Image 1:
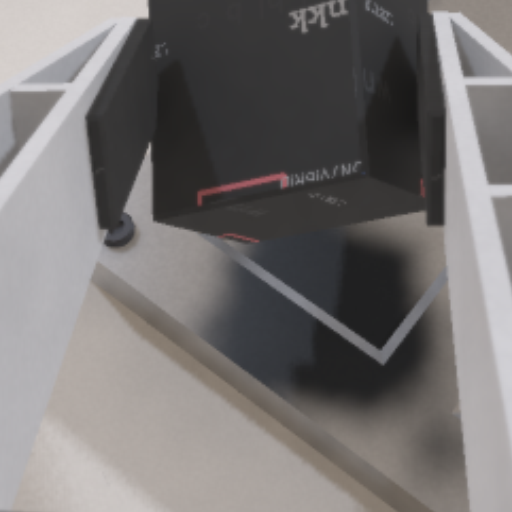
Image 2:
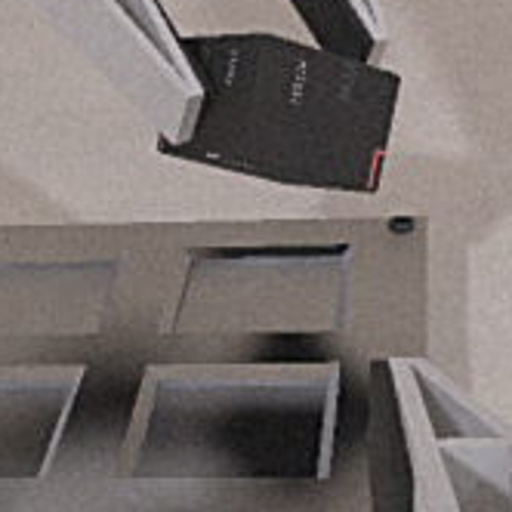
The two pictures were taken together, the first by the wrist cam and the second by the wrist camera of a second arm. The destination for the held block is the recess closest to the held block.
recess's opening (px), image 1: (358, 210)
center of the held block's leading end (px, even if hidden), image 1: (337, 116)
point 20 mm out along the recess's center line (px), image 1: (354, 144)
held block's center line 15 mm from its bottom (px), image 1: (279, 90)
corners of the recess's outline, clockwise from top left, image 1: (338, 90), (500, 190), (380, 346), (214, 230)
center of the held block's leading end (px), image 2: (264, 173)
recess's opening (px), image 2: (258, 286)
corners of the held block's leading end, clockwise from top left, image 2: (160, 153), (241, 160), (372, 193), (284, 184)
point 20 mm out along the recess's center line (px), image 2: (251, 194)
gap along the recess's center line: 24 mm
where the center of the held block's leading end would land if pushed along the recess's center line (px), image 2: (272, 286)
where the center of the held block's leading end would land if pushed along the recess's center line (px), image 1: (344, 199)
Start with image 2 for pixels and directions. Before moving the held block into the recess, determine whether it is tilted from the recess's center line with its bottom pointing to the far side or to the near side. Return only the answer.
near side
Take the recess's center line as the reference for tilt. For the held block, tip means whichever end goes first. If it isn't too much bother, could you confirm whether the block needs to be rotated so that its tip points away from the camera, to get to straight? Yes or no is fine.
Yes
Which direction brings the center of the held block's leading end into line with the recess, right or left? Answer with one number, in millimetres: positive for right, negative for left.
-3
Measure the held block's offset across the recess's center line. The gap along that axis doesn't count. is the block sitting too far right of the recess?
yes
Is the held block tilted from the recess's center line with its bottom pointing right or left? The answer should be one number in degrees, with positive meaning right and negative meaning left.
-16
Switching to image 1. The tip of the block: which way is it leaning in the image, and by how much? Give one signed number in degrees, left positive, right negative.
-28°
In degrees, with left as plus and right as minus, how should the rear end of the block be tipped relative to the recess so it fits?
-28°
